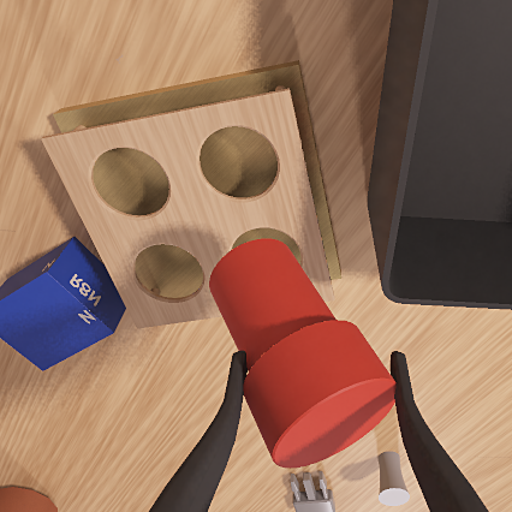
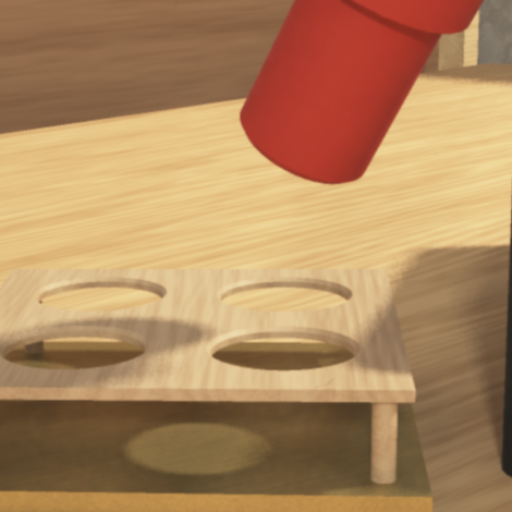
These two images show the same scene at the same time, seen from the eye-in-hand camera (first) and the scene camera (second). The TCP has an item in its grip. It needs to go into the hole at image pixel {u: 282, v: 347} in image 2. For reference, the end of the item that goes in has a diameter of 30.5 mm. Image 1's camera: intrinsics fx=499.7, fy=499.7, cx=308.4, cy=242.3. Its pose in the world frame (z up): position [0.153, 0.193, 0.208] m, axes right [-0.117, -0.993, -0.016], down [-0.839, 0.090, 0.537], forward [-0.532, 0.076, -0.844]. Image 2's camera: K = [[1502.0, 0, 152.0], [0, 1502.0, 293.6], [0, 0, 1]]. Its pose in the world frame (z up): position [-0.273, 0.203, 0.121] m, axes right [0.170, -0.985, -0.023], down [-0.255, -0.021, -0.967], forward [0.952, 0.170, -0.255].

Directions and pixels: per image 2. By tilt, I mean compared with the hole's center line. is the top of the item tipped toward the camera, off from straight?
yes
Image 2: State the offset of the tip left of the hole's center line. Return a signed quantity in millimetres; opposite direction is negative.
-3.5
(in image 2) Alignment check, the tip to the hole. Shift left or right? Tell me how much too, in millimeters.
Left, 3.5 mm
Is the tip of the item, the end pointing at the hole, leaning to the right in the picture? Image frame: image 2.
No
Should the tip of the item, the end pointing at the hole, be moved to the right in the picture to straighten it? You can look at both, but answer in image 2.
Yes
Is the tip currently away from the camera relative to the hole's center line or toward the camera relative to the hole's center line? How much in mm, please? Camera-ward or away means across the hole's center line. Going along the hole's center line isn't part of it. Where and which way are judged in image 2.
Away, 22.4 mm
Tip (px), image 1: (249, 268)
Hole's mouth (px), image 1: (265, 259)
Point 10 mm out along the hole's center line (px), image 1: (263, 272)
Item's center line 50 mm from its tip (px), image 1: (316, 387)
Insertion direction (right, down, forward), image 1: [0.02, -0.54, 0.84]
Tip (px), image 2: (299, 147)
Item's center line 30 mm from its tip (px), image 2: (359, 31)
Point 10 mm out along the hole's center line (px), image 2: (282, 301)
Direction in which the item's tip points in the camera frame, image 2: [-0.37, 0.76, 0.54]
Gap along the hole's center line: 39.1 mm
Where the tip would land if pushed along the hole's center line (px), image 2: (298, 318)
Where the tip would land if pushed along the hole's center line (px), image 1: (260, 213)
